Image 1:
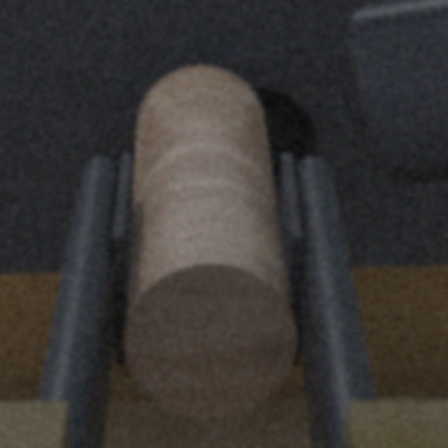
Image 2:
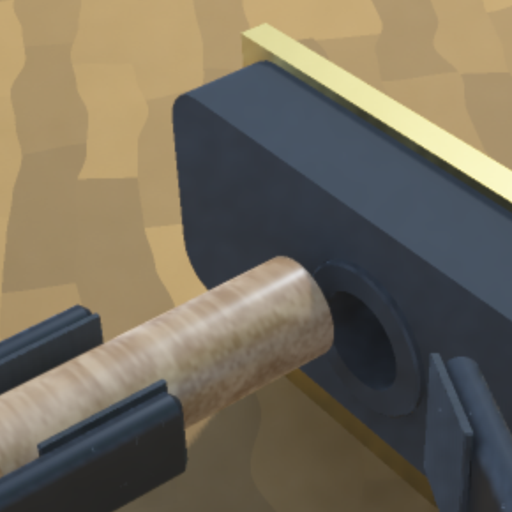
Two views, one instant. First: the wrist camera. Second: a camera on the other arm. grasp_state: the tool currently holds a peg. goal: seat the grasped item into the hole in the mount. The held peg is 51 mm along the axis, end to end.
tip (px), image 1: [200, 125]
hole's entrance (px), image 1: [256, 145]
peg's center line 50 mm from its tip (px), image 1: [210, 336]
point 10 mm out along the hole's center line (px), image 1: [259, 179]
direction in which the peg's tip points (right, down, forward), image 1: [-0.02, -0.27, 0.96]
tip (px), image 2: [299, 305]
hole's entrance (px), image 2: [360, 341]
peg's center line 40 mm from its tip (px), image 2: [57, 432]
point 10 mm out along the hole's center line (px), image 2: [304, 371]
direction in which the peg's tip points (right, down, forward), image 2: [0.82, -0.37, 0.44]
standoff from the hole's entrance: 0.54 cm
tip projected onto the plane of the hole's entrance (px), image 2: [329, 289]
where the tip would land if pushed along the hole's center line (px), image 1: [200, 108]

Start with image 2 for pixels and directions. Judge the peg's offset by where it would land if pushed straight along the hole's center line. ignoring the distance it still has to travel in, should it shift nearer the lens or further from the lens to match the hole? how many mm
nearer the lens, 0.8 mm

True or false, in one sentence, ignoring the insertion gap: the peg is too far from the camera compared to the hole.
True, it is too far from the camera.

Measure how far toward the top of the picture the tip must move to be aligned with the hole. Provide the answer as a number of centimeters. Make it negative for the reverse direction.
-0.84

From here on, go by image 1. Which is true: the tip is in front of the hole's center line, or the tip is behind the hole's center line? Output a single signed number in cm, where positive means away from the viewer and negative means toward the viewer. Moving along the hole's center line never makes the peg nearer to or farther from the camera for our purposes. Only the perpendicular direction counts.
-0.53

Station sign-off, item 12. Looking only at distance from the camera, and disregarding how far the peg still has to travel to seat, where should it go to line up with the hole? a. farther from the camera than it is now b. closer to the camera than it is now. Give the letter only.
a
